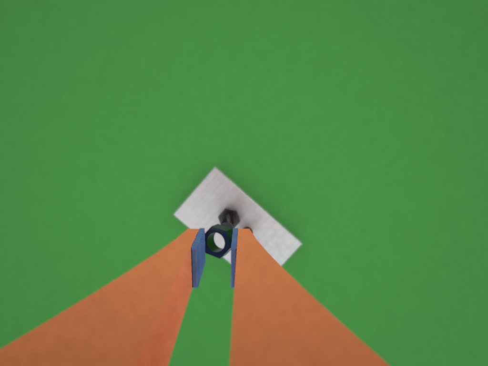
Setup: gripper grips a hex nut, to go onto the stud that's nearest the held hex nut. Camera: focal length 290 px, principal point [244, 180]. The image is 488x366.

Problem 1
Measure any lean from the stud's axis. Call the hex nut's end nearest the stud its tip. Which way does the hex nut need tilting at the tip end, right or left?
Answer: Left

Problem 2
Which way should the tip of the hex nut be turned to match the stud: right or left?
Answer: Left

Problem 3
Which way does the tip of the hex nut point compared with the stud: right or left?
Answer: Right

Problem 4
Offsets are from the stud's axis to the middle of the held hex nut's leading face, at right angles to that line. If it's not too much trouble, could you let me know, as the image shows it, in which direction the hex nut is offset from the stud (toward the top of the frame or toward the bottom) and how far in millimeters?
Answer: Toward the top of the frame, 2.0 mm
